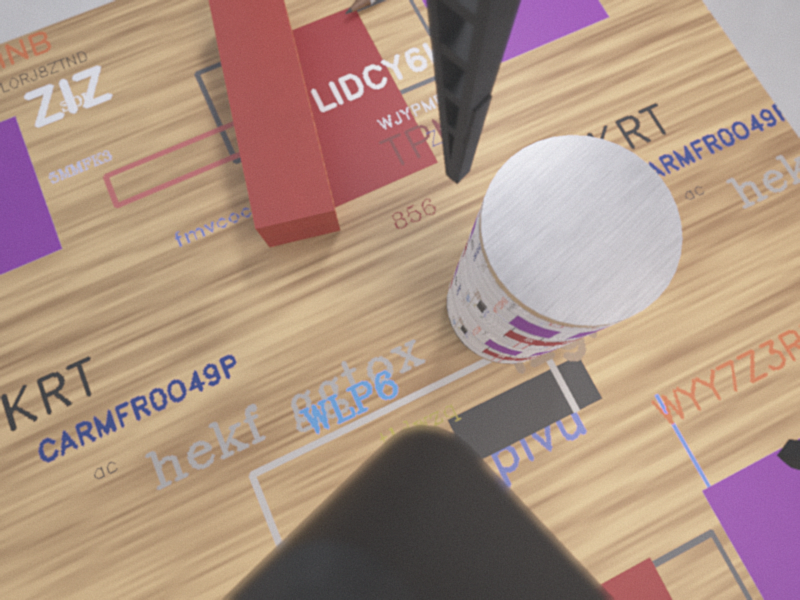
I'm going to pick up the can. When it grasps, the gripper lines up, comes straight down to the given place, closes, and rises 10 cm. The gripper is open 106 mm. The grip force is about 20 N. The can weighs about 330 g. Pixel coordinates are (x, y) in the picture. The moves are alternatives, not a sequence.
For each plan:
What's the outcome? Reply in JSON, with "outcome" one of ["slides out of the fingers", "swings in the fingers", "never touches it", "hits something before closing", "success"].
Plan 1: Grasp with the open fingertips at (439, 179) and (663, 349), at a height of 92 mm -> {"outcome": "success"}
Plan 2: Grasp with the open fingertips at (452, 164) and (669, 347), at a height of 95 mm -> {"outcome": "success"}
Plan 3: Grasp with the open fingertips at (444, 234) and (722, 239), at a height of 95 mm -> {"outcome": "success"}
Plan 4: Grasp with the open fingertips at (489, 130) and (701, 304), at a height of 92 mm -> {"outcome": "slides out of the fingers"}
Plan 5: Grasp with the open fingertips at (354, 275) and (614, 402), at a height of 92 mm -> {"outcome": "never touches it"}
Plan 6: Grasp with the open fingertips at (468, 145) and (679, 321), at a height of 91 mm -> {"outcome": "success"}
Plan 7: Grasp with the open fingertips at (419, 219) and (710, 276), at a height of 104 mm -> {"outcome": "success"}
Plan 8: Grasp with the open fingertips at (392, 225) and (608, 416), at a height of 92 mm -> {"outcome": "slides out of the fingers"}
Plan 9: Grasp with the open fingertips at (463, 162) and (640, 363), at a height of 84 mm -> {"outcome": "success"}
